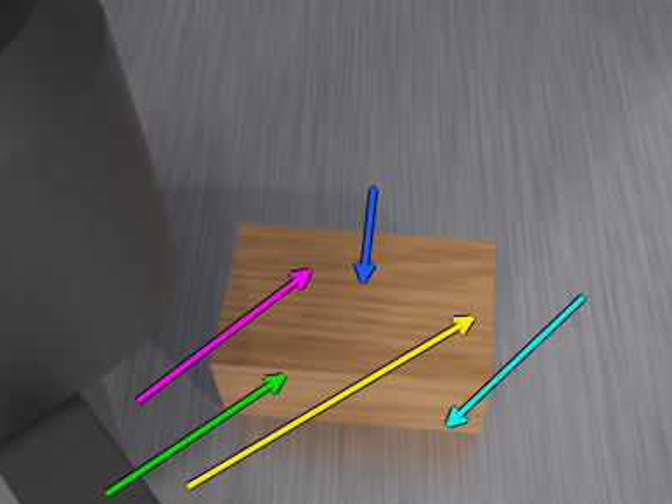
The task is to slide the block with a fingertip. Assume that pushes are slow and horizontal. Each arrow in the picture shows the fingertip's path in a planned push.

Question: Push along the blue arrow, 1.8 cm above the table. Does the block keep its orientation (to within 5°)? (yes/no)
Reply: yes
